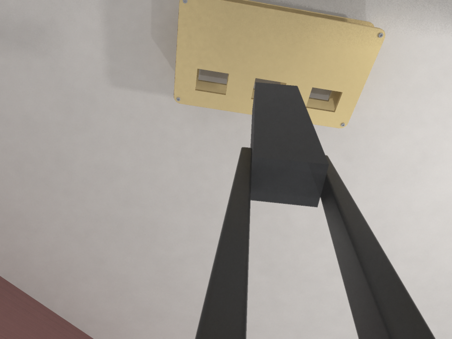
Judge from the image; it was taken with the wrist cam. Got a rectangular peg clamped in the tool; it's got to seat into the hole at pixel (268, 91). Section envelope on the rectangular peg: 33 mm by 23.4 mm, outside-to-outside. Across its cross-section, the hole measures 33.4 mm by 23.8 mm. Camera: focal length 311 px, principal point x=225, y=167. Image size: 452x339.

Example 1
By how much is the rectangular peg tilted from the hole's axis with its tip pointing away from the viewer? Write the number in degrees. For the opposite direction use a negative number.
6.5
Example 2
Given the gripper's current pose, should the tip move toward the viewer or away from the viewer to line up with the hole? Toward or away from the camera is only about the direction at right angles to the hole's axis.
Away
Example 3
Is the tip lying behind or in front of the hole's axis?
In front
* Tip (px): x=274, y=98
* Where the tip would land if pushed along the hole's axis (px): x=266, y=65
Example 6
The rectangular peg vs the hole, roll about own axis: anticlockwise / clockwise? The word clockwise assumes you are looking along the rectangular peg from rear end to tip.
Anticlockwise
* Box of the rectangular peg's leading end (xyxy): [252, 82, 297, 114]
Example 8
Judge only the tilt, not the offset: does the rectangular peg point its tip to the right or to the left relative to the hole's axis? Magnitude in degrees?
1.6° right
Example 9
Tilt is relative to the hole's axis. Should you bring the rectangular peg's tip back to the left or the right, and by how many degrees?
The left, 1.6°
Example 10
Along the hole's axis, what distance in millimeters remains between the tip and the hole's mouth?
Hard to tell at this size: about 55 to 91 mm. A closer look would settle it.
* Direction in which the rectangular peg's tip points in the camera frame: [0.09, -0.50, 0.86]
